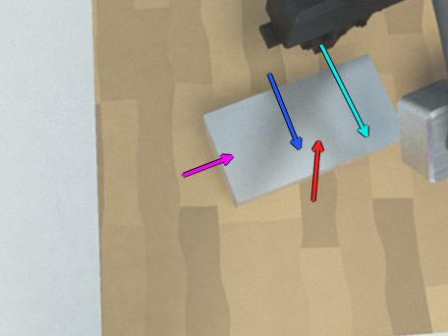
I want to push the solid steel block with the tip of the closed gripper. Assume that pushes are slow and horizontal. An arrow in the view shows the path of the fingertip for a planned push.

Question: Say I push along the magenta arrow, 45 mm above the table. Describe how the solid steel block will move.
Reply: It slides along with almost no turn.
